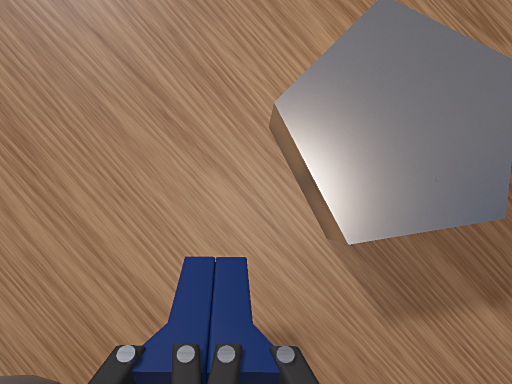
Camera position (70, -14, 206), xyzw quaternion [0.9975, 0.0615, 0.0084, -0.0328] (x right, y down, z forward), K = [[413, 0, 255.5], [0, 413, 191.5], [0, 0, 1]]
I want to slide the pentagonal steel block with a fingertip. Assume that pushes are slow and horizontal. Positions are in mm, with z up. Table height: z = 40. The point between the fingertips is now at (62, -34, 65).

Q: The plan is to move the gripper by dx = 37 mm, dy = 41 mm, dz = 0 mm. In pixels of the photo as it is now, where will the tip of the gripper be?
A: (339, 168)

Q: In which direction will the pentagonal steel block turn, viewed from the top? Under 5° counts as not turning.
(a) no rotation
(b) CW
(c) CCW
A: a

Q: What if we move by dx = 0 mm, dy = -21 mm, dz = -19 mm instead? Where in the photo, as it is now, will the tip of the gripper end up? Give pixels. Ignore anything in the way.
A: (213, 324)

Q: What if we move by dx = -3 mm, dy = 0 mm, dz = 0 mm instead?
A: (208, 274)

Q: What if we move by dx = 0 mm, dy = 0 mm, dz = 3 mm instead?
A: (216, 277)

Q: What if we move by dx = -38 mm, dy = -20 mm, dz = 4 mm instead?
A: (91, 324)
